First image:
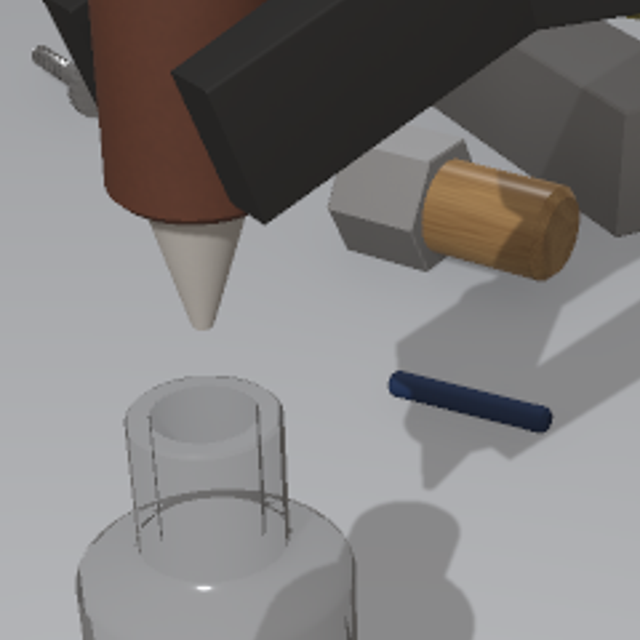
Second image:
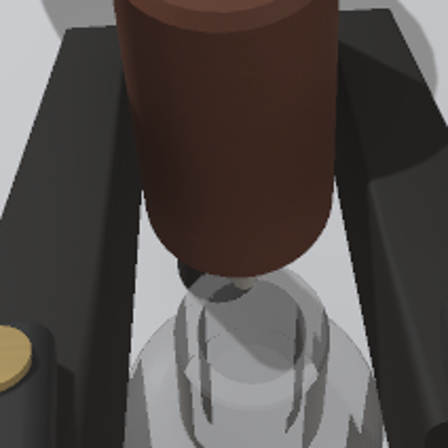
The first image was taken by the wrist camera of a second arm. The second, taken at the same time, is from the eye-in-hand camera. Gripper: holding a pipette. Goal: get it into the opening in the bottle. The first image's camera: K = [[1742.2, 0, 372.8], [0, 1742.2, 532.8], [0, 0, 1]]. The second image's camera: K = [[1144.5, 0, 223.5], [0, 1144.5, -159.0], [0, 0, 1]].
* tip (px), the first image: [202, 324]
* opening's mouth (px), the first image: [204, 413]
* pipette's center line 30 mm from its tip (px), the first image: [188, 50]
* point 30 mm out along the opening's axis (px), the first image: [183, 157]
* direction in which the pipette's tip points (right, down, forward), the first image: [-0.01, 0.80, 0.60]
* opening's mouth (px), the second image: [251, 329]
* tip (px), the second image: [244, 279]
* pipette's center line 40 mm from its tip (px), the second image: [228, 30]
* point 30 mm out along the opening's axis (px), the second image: [253, 174]
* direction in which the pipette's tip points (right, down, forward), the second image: [0.04, 0.76, 0.65]
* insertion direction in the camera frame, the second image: [0.01, 0.77, 0.64]
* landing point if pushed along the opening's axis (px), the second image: [244, 331]
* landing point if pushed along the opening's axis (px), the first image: [209, 416]
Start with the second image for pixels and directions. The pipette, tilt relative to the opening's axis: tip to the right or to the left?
right
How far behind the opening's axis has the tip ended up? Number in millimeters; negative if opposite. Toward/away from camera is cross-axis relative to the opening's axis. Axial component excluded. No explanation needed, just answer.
-0.3
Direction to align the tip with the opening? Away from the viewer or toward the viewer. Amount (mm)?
away, 0.3 mm
